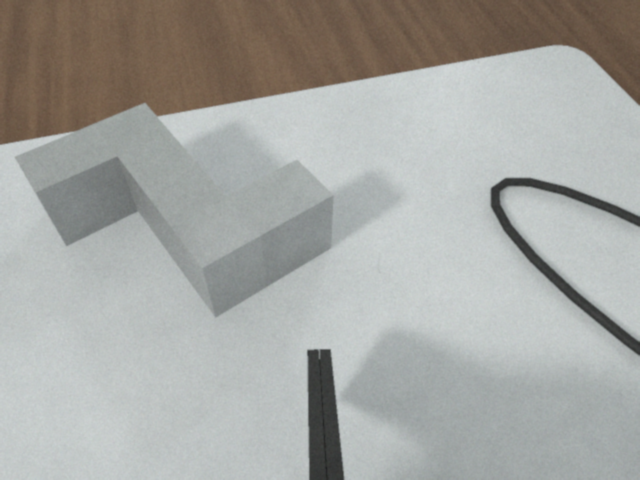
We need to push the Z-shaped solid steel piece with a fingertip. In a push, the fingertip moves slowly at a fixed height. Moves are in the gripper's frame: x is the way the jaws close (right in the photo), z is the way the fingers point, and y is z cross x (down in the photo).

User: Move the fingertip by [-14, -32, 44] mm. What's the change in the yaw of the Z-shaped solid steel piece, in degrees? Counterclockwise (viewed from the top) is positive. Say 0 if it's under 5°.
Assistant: 13

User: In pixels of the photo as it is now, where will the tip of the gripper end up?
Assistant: [270, 222]

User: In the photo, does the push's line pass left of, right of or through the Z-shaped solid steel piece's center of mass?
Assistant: Right of it
